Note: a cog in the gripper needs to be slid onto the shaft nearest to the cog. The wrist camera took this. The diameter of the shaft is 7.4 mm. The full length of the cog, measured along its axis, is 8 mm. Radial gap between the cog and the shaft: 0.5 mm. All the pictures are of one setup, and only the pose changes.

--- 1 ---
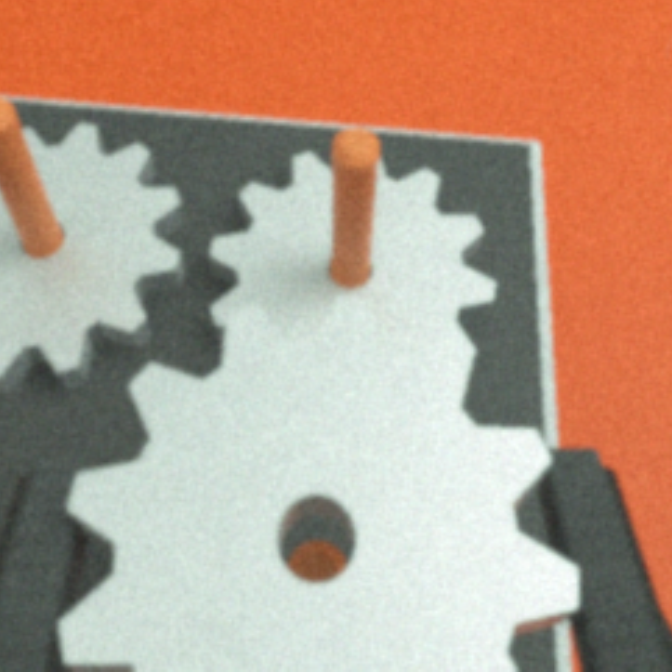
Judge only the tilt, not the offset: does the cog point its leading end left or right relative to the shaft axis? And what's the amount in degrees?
0°

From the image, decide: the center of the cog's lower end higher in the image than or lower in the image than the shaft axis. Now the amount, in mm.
0 mm

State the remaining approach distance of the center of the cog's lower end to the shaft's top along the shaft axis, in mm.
Can't tell exactly when looking along the axis: about 2 to 16 mm. A look from the side would settle it.

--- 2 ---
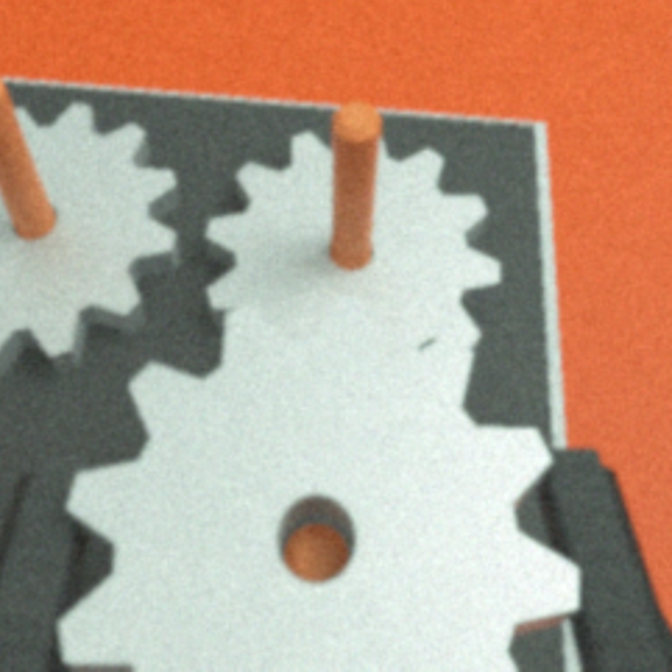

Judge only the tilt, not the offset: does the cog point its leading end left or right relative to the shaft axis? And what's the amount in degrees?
0°

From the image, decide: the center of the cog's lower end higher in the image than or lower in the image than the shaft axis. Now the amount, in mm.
0 mm

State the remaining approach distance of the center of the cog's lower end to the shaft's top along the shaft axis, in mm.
Can't tell exactly when looking along the axis: about 0 to 9 mm. A look from the side would settle it.
